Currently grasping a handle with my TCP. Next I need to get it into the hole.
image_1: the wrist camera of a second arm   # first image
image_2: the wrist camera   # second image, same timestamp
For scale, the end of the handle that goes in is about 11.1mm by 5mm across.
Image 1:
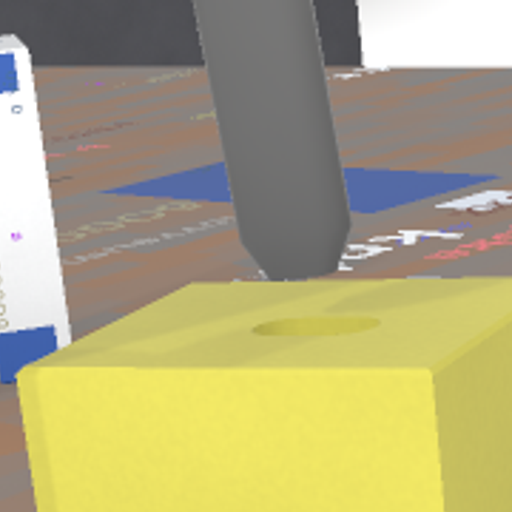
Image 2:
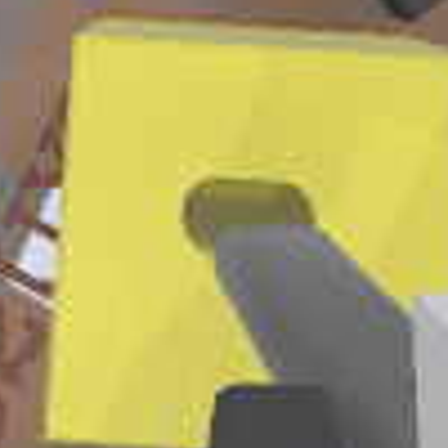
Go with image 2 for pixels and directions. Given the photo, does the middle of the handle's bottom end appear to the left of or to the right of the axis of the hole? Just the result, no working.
right
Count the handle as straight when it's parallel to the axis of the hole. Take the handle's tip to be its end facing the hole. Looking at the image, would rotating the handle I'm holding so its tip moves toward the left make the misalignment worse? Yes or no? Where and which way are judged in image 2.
Yes
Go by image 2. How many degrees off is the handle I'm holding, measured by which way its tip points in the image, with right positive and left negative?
-5.0°
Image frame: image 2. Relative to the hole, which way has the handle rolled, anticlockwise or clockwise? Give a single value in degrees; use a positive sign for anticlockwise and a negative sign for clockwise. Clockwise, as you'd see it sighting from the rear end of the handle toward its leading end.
2.7
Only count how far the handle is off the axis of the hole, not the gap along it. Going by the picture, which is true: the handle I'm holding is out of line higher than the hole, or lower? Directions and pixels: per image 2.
lower
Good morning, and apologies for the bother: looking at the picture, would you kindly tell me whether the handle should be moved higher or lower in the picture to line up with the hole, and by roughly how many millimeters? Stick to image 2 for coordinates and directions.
Higher, by 2 mm
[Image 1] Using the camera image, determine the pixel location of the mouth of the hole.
[315, 326]
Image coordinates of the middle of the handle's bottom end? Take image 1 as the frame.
[303, 275]
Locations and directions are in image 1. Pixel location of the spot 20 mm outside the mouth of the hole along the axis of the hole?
[292, 107]
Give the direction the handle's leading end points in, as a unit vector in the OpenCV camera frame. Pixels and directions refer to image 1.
[0.20, 0.93, 0.31]
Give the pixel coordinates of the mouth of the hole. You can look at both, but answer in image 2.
[248, 217]
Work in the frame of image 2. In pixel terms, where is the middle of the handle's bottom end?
[267, 249]
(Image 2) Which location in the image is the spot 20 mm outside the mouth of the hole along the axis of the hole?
[260, 259]
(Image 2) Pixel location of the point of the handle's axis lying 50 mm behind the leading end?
[396, 418]
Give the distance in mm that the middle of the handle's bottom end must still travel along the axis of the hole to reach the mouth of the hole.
4 mm
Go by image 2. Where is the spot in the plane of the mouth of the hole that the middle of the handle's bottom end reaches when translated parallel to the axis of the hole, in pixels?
[264, 240]
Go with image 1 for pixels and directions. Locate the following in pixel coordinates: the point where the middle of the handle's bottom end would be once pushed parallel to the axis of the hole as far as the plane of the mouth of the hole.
[308, 321]
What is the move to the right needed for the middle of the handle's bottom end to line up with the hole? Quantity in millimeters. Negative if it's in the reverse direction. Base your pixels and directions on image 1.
1
